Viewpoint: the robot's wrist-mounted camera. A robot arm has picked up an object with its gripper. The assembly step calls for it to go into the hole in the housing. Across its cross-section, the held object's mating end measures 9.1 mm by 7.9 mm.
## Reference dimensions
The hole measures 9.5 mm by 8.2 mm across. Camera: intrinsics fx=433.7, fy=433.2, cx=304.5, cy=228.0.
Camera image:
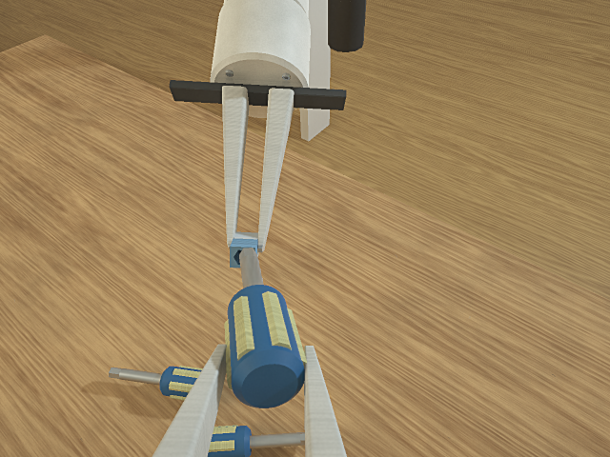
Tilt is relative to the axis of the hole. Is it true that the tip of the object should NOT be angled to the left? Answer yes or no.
yes
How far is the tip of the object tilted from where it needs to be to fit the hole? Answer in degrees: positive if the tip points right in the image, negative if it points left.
-11°
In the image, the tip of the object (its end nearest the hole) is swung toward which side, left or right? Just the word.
left
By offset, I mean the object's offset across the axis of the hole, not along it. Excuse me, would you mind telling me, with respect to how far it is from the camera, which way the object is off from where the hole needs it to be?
Too near the camera
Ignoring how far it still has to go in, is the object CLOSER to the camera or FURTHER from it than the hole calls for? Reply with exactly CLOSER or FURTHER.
CLOSER
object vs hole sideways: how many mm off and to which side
2.2 mm, right
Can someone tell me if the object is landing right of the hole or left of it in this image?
It's landing right of it.
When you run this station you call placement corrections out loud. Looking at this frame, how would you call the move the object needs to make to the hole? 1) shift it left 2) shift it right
1
